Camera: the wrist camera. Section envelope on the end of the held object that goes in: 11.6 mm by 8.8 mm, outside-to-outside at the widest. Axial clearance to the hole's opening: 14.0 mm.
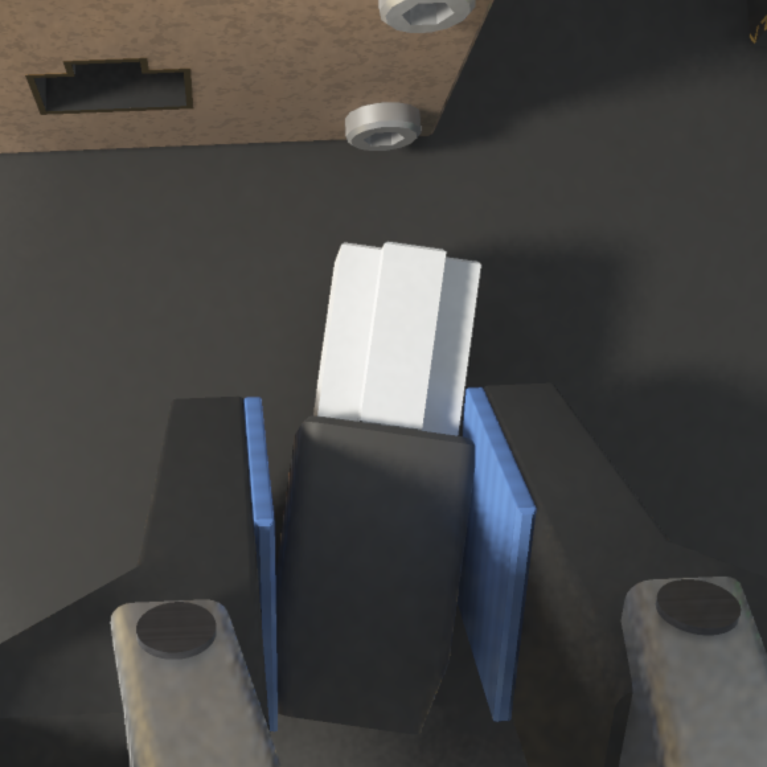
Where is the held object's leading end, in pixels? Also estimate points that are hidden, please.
(405, 260)
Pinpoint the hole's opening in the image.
(112, 92)
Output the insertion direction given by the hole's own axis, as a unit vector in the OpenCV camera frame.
[-0.04, -1.00, 0.08]
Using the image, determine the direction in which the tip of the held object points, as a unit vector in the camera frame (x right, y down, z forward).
[0.14, -0.99, 0.05]
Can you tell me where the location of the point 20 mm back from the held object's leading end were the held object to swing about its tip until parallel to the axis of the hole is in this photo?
(419, 494)
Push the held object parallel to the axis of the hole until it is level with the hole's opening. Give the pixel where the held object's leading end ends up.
(396, 101)
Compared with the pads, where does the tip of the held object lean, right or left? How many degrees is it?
11 deg right
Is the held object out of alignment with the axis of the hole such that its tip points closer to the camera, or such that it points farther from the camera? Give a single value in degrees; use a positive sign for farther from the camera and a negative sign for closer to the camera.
-2
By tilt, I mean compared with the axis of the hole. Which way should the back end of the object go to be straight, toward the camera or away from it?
Toward the camera, by 2°.
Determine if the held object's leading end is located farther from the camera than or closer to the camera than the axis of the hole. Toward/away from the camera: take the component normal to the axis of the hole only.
farther
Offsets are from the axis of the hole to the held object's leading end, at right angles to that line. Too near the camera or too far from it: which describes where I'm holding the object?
Too far from it.
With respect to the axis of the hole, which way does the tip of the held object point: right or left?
right
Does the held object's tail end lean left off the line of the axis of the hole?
yes
